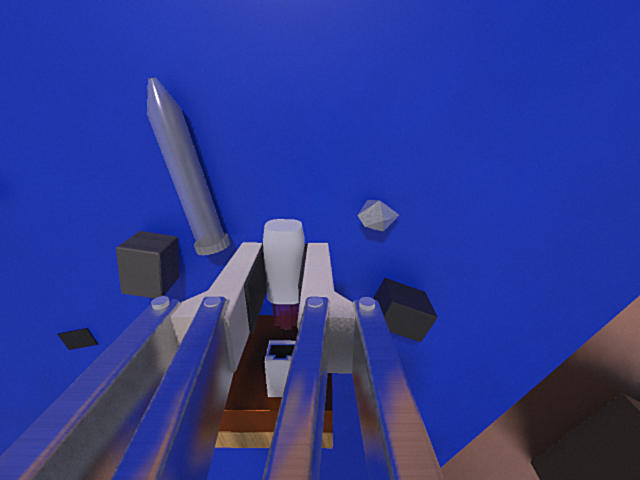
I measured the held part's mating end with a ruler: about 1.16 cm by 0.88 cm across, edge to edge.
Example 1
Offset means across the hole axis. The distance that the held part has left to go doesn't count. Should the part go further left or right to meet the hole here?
left

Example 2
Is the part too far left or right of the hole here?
right

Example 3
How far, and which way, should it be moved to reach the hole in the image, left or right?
3 mm left
